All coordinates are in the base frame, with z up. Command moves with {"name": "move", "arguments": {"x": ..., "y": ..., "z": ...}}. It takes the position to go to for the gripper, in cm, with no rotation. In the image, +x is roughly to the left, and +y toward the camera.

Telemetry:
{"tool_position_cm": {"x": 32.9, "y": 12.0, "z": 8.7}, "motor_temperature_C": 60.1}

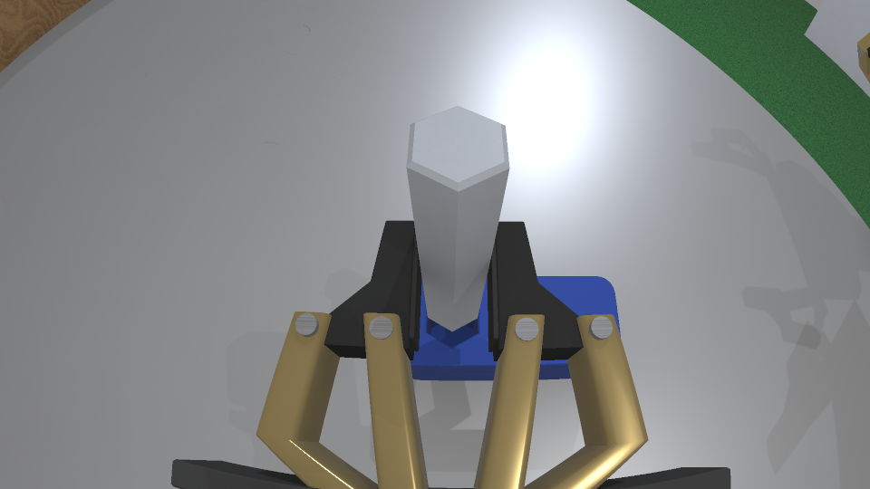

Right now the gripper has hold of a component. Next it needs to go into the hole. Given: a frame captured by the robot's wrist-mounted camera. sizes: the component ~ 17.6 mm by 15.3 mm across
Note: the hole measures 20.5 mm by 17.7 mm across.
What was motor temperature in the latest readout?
60.1 C

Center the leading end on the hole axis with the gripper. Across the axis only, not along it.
{"name": "move", "arguments": {"x": 32.9, "y": 12.0, "z": 8.7}}
